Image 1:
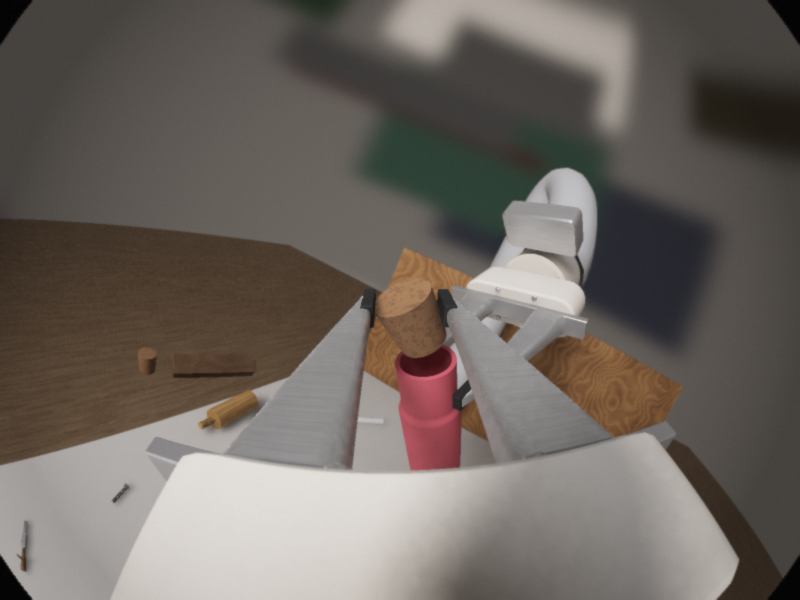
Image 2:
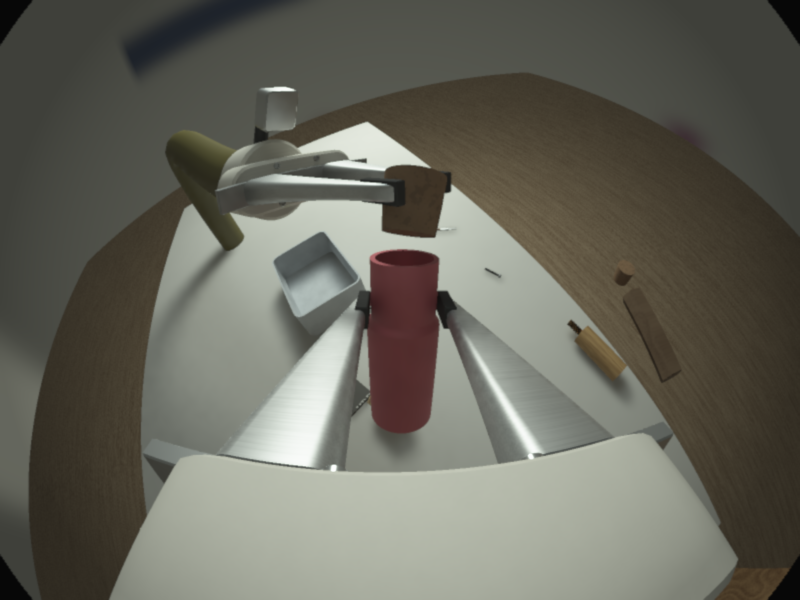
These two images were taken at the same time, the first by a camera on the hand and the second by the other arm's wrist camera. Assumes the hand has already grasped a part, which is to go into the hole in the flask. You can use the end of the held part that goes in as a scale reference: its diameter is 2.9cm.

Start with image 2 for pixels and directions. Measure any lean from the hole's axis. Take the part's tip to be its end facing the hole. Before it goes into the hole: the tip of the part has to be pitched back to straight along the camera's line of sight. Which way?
Away from the lens
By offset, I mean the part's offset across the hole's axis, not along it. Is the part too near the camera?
Yes
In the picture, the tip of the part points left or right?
left
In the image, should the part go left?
Yes
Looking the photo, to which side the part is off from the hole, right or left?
Right
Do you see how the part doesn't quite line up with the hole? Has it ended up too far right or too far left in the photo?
It's ended up too far right.
